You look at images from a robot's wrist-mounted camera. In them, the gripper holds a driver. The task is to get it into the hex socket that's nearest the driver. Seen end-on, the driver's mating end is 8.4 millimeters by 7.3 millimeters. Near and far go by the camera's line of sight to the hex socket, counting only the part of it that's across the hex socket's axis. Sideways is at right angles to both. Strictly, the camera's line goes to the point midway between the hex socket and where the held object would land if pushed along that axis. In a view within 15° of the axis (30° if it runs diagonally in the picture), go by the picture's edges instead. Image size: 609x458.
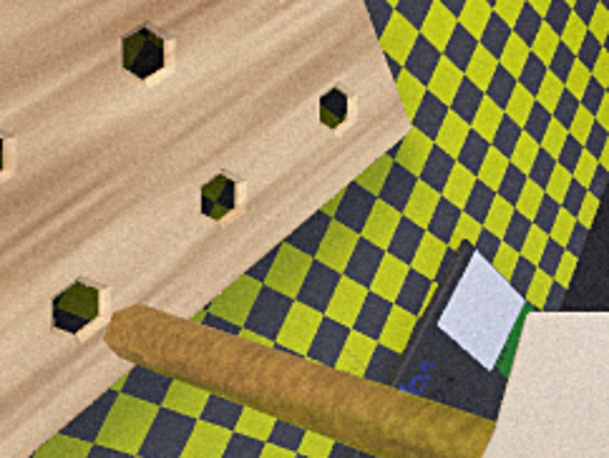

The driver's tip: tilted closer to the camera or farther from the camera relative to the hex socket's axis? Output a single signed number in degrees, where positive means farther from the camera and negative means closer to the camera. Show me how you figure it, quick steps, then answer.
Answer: If it were straight, the driver would be seen about 36° from end-on
It's seen about 37° from end-on
Its rear end leans 37 - 36 = 1° farther from the camera, so its tip points closer to the camera
=> -1
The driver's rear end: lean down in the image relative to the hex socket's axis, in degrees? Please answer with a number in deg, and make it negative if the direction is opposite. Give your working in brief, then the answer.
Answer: Tip at (127, 329)
50 mm back along its center line: (366, 415)
If it were straight, that would be at (363, 411)
The difference has a component of 2.7 px down in the image
At about 8.3 px/mm, that's 2.7 / 8.3 = 0.3 mm
Its rear end leans asin(0.3 / 50) = 0° that way
=> 0
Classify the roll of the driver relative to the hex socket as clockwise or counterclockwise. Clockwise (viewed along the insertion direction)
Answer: clockwise
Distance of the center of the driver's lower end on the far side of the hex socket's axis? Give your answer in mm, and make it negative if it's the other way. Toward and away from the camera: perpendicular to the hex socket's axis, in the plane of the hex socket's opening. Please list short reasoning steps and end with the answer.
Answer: Tip at (127, 329), hex socket at (81, 309)
Gap along the axis ≈ 11.3 mm
Pushed straight in, it lands at (84, 314)
Its miss has a component of 5.0 px farther from the camera
Scale that way ≈ 5.78 px/mm
Offset = 5.0 / 5.78 = 0.9 mm
=> 0.9
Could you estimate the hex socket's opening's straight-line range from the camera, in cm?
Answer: 18.6 cm
